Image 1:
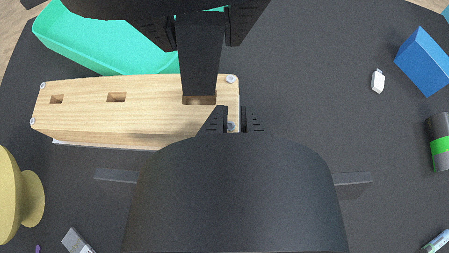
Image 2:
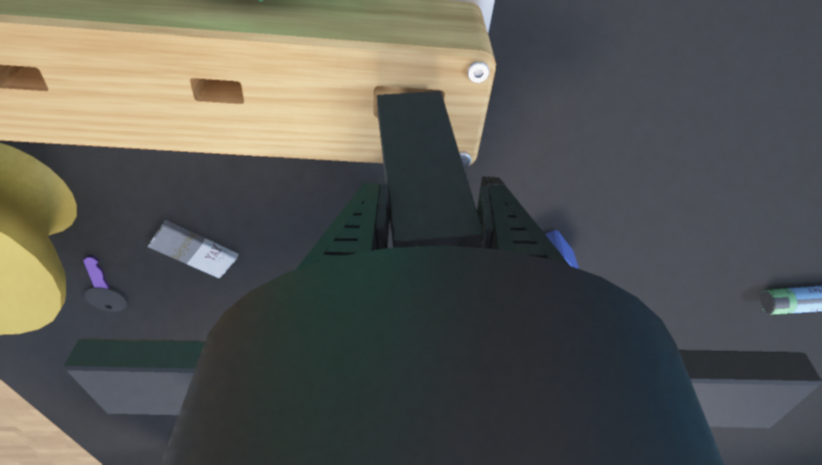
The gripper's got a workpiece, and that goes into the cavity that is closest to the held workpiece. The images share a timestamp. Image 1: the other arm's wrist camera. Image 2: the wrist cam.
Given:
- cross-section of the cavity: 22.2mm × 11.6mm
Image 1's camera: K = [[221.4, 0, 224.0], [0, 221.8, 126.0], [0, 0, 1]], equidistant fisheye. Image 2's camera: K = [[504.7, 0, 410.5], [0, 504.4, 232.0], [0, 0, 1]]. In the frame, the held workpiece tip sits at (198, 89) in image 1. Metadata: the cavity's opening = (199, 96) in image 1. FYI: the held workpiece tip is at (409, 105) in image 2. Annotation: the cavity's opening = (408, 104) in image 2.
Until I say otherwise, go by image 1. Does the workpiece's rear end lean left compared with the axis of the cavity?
no
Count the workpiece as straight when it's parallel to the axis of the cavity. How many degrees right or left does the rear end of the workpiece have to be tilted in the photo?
6° left.
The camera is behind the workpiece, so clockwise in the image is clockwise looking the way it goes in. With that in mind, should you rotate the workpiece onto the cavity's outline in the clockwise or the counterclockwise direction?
Rotate it in the clockwise direction.
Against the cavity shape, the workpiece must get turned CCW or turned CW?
CW
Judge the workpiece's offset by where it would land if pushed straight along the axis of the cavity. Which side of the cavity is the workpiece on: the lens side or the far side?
the far side
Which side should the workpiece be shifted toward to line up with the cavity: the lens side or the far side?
the lens side
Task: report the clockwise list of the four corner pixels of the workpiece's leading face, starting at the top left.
(183, 83), (214, 83), (214, 95), (183, 96)
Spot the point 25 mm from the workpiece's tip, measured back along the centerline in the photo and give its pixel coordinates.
(199, 67)
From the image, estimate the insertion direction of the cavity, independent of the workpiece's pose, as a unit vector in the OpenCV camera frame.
[0.00, 0.31, 0.95]
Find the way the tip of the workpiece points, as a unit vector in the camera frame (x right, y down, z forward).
[-0.11, 0.32, 0.94]
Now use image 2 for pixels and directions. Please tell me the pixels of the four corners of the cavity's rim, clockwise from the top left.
(373, 85), (445, 90), (441, 122), (372, 117)
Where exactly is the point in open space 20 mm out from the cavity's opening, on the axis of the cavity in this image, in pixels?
(408, 141)
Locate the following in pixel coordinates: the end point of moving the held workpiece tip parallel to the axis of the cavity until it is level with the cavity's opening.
(409, 97)
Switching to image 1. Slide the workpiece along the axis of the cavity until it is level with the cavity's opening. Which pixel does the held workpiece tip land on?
(199, 93)
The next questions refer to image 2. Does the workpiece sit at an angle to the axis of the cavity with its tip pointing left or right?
left
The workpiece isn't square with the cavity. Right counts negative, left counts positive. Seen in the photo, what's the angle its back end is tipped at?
-6°
